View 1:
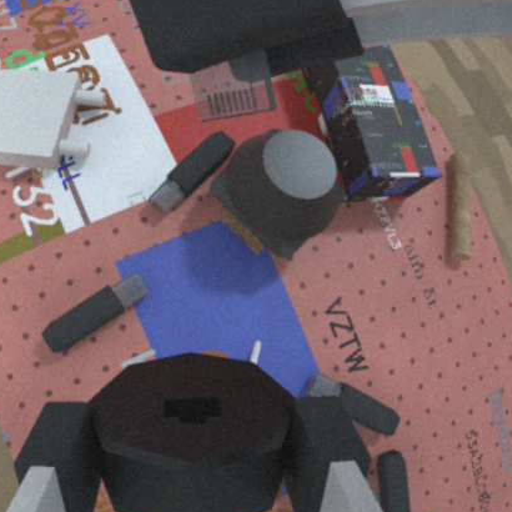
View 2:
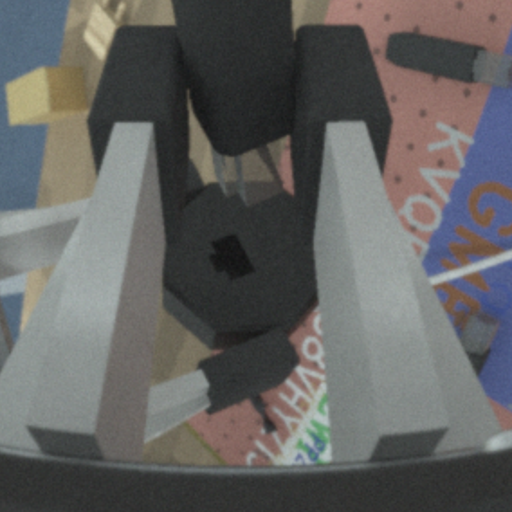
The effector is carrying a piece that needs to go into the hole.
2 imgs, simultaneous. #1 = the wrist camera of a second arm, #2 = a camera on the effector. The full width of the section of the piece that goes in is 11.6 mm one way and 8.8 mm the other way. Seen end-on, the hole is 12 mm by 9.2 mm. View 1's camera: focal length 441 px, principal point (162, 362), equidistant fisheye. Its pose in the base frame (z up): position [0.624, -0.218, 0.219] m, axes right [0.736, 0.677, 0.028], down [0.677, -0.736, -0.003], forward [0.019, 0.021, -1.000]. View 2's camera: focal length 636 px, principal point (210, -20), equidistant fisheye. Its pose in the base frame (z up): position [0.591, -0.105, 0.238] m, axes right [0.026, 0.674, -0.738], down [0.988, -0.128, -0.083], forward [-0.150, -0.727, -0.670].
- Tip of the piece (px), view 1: (236, 115)
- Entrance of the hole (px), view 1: (192, 407)
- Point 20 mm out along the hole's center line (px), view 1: (190, 317)
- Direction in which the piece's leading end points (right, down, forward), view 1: [0.23, 0.82, 0.53]
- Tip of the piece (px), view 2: (250, 176)
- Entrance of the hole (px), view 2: (232, 256)
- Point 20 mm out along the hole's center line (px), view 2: (240, 221)
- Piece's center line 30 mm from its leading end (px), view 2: (235, 44)
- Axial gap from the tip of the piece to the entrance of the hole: 0.0560 m
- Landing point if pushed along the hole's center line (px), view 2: (225, 292)
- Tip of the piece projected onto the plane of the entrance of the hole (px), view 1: (234, 423)
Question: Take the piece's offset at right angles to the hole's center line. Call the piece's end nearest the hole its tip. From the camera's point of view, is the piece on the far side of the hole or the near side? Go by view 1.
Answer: The near side
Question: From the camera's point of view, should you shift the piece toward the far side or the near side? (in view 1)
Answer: The far side
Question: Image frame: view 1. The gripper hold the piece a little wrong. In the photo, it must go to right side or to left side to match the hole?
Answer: Left side
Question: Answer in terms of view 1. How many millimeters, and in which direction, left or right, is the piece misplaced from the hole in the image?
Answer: 8.5 mm, right
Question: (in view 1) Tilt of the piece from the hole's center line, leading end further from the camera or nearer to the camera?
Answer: Further
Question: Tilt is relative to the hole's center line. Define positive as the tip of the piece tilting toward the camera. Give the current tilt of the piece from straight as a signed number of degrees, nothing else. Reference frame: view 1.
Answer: -6.8
